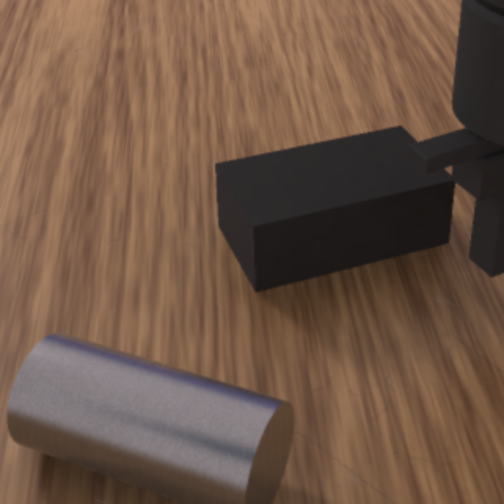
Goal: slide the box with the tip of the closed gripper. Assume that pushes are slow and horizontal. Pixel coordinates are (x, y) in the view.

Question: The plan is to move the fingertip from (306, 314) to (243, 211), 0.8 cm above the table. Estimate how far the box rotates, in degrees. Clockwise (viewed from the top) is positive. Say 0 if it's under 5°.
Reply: 49
